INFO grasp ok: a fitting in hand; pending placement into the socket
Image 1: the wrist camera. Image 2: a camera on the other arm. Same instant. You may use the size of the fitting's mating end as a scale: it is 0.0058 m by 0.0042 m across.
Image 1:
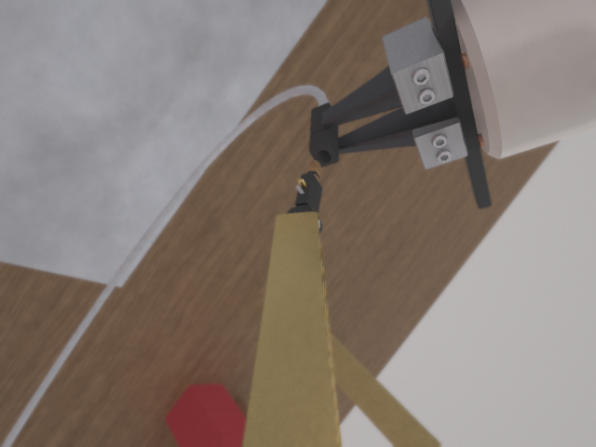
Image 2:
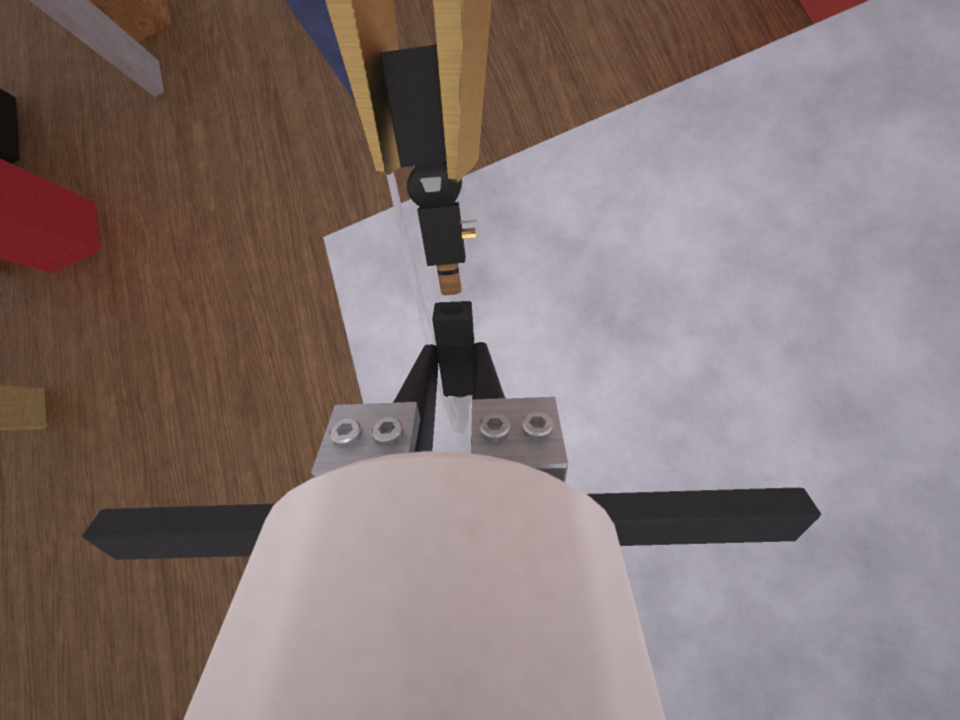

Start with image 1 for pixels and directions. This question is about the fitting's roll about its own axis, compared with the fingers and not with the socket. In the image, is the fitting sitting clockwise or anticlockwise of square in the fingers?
anticlockwise
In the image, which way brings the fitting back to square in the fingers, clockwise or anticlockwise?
clockwise
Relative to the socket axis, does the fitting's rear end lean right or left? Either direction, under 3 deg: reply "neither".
Left
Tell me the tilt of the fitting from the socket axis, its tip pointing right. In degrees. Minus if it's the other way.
7
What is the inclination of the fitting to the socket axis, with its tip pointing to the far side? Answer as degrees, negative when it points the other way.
-7
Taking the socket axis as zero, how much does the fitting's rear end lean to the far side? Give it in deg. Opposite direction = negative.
7
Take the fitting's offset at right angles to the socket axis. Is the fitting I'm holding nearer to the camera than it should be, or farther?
It's farther than it should be.
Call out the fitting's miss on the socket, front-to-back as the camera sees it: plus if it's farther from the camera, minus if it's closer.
+2 mm
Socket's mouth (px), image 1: [324, 156]
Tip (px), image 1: [315, 165]
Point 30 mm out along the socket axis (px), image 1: [322, 213]
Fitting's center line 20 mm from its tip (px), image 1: [307, 205]
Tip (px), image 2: [451, 292]
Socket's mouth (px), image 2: [452, 309]
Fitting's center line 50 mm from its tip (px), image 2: [417, 68]
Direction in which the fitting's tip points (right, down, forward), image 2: [0.11, 0.85, 0.51]
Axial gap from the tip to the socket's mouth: 0.3 cm
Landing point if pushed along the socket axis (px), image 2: [452, 302]
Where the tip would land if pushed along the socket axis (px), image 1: [315, 159]
